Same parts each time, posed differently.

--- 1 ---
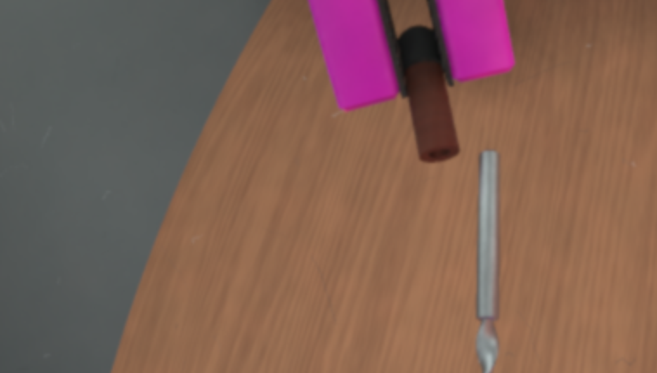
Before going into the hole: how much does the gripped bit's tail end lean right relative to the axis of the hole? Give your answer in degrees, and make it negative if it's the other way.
-13

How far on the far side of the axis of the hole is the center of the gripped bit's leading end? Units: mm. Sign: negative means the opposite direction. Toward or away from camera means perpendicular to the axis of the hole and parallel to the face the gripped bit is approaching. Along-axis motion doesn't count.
-1.3
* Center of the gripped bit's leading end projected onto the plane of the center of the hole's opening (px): x=486, y=141
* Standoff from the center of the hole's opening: 2.1 mm

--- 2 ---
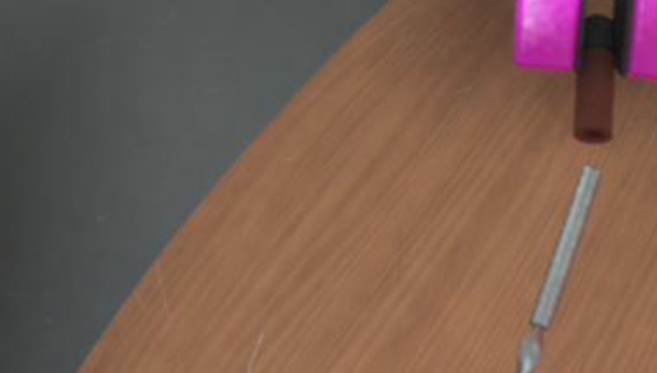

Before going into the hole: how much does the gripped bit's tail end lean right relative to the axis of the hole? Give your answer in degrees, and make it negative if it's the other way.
-14

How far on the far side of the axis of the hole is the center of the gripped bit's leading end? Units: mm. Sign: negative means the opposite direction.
-1.8
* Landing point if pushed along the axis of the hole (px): x=594, y=130
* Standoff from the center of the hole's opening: 7.2 mm

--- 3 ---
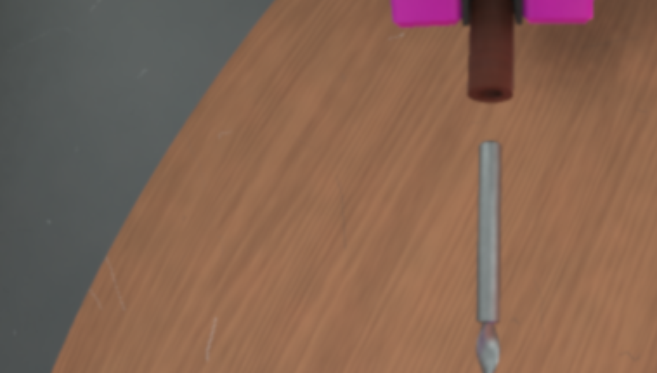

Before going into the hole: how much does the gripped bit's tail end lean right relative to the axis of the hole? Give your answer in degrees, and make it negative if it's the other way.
0

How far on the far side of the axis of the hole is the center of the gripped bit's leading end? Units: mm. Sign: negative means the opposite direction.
3.1
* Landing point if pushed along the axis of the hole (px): x=491, y=102
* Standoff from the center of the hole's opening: 6.6 mm

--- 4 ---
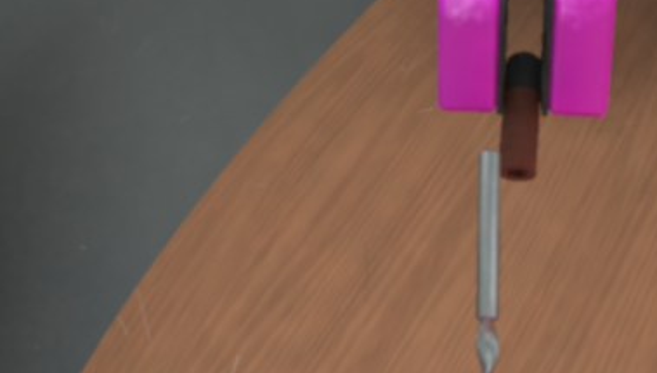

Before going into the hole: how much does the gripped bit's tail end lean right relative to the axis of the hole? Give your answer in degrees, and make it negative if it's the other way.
4

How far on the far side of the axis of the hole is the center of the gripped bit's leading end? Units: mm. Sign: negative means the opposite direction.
-8.7
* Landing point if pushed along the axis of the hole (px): x=489, y=151
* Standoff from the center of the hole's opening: 0.2 mm

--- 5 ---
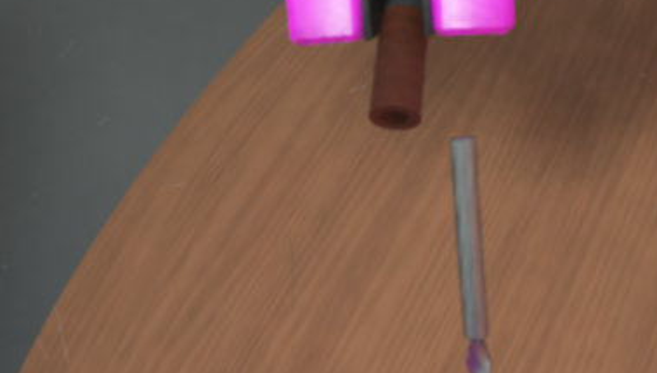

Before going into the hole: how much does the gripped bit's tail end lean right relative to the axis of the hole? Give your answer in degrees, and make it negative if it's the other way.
7

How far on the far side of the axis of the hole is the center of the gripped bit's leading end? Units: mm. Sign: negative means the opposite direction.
0.8
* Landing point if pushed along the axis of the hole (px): x=463, y=125
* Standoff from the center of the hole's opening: 1.7 mm

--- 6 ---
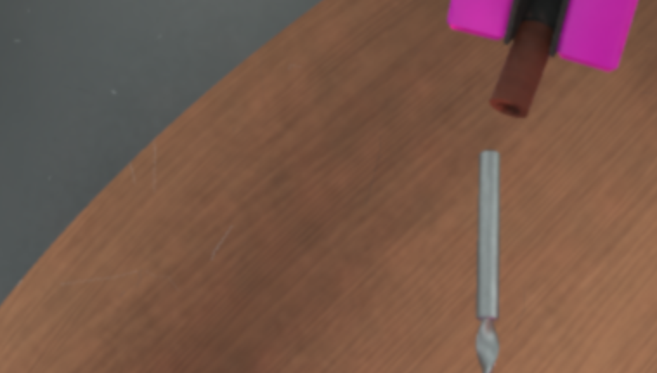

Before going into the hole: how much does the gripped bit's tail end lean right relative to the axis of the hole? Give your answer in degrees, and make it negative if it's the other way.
18

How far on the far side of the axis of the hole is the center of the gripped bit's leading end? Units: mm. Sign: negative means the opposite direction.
-2.1
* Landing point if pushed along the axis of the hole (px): x=508, y=103
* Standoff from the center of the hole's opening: 9.0 mm

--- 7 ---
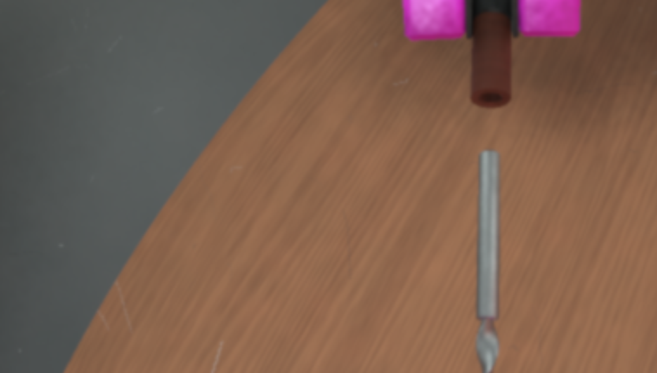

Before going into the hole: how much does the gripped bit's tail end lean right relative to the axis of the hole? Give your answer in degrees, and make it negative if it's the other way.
0

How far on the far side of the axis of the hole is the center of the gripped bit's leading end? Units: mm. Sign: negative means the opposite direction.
0.0
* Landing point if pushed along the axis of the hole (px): x=490, y=98
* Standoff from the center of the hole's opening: 10.0 mm

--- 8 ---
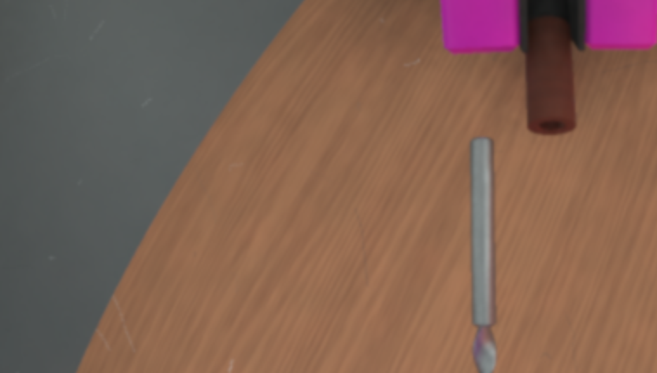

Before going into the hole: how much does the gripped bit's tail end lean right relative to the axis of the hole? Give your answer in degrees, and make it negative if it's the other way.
0

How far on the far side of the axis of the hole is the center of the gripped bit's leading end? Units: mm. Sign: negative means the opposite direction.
3.6
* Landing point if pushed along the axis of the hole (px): x=482, y=137
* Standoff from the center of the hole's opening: 0.3 mm
